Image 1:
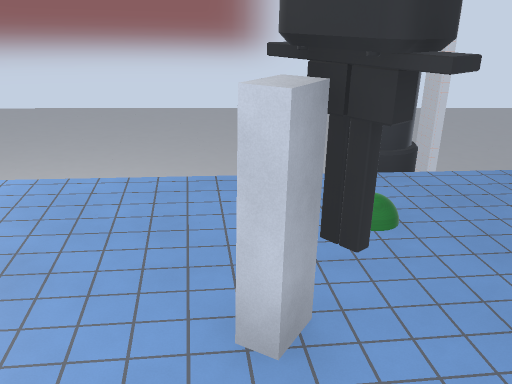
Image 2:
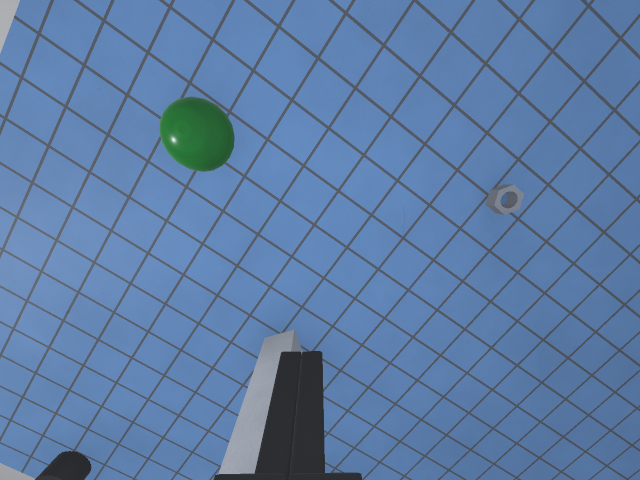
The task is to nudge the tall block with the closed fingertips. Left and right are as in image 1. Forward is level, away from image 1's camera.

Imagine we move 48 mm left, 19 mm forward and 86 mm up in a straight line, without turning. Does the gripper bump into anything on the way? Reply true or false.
true
